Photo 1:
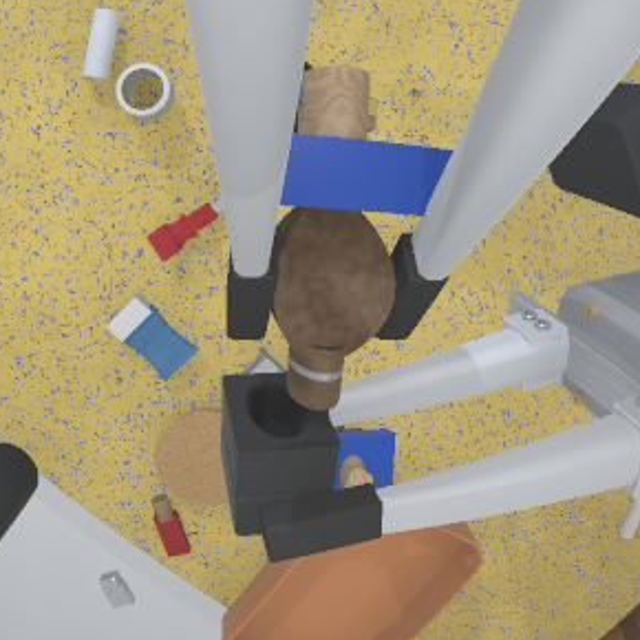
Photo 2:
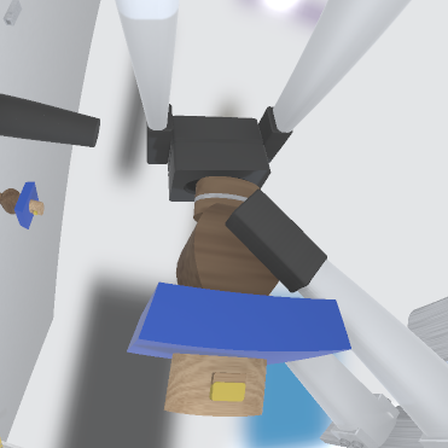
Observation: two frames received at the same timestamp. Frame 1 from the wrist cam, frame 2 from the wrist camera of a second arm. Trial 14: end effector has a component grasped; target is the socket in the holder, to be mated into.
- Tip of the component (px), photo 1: (312, 392)
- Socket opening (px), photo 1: (276, 407)
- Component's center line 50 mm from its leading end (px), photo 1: (329, 177)
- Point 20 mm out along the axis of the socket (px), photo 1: (280, 331)
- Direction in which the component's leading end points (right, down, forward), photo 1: [-0.04, 0.97, 0.23]
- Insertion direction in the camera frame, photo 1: [0.01, 0.92, 0.39]
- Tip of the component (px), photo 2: (230, 187)
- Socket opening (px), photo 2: (218, 187)
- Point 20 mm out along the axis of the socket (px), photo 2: (224, 237)
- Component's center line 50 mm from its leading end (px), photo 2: (223, 334)
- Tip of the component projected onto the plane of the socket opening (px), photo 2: (228, 175)
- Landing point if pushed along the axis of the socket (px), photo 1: (310, 409)
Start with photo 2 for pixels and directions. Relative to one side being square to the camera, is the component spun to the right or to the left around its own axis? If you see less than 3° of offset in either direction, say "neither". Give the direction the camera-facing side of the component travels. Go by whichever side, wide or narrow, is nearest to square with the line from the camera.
Right
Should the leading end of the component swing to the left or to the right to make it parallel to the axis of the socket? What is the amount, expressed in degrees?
Left, 7.9°
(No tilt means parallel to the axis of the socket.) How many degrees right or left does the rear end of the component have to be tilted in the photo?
7.9° right.
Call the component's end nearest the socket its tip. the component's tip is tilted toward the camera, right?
no
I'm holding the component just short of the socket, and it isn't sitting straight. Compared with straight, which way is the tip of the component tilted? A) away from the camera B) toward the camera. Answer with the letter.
A
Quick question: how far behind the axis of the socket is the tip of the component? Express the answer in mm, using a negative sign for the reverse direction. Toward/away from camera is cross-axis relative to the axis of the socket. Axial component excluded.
-7.1
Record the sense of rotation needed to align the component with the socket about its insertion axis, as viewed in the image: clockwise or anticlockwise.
anticlockwise
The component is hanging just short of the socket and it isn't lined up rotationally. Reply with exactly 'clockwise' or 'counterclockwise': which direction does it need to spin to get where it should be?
counterclockwise
